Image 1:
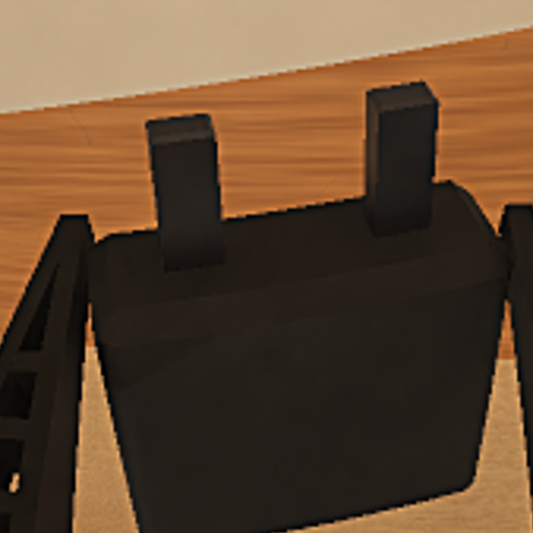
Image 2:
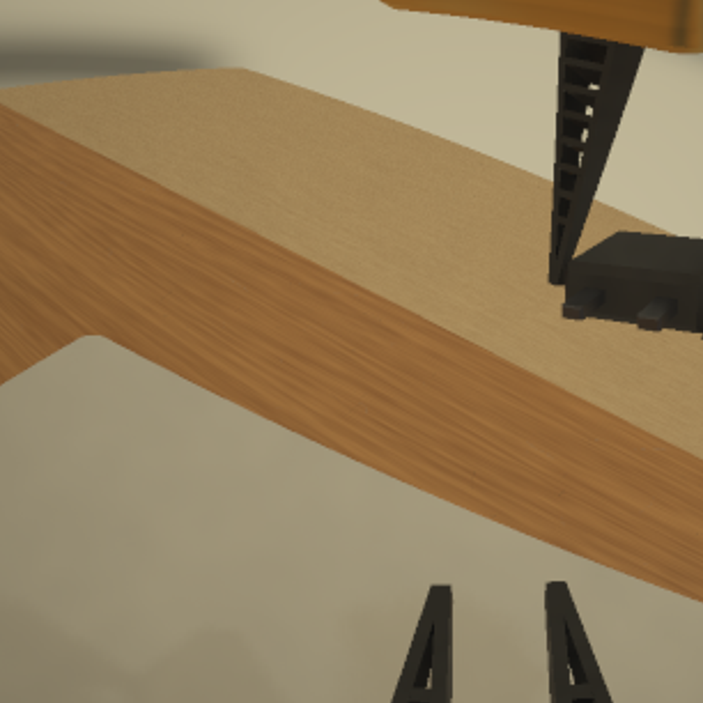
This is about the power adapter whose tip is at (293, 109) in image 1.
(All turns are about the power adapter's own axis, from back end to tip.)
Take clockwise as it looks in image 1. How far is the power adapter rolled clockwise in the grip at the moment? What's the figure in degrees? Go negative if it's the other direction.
-13
